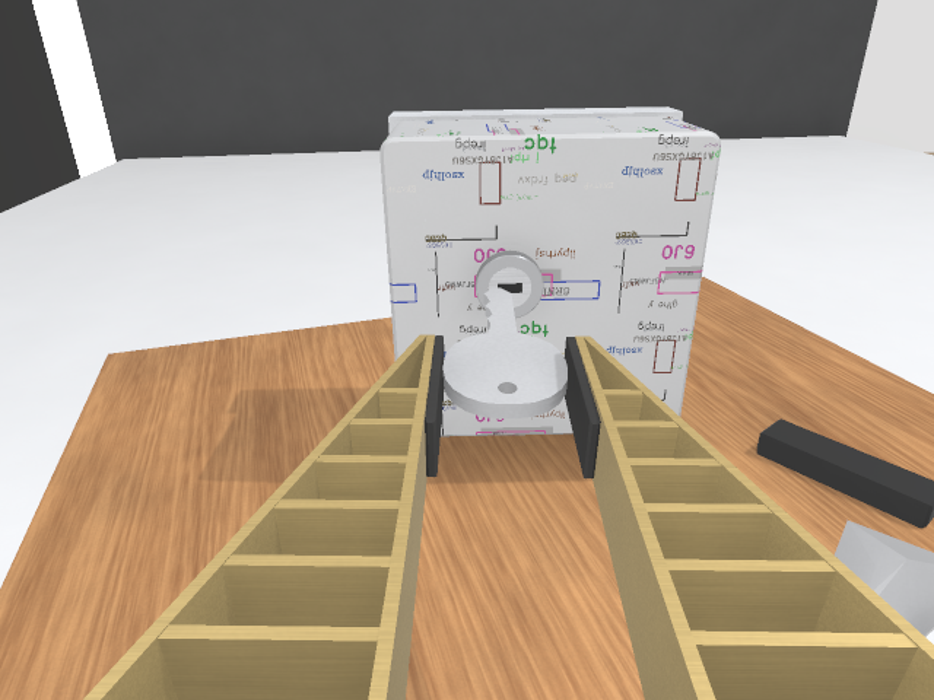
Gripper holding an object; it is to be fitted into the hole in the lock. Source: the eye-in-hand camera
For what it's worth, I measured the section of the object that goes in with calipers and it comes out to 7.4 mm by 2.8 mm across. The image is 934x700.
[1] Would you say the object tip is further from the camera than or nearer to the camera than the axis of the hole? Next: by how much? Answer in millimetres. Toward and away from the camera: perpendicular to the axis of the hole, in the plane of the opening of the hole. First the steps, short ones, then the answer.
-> Leading end at (496, 292), hole at (509, 288)
Gap along the axis ≈ 28.1 mm
Pushed straight in, it lands at (491, 260)
Its miss has a component of 31.0 px nearer to the camera
Scale that way ≈ 3.09 px/mm
Offset = 31.0 / 3.09 = 10.0 mm
Final answer: Nearer, 10.0 mm
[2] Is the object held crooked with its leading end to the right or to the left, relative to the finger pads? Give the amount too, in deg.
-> Left, 1°
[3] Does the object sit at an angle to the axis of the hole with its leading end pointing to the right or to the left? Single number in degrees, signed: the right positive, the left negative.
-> 1
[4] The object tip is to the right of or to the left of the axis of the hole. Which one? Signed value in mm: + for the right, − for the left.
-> -4.0
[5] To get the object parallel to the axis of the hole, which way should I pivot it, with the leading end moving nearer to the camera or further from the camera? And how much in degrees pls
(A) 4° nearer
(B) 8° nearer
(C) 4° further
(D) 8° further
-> D
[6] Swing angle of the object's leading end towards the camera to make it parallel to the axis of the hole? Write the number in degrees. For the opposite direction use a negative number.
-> -8
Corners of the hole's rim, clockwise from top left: (497, 283), (522, 283), (522, 292), (497, 293)
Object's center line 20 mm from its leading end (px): (500, 333)
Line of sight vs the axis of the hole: 21°
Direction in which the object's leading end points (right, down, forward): [-0.01, -0.56, 0.83]
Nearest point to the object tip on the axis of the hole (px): (517, 324)
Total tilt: 8°
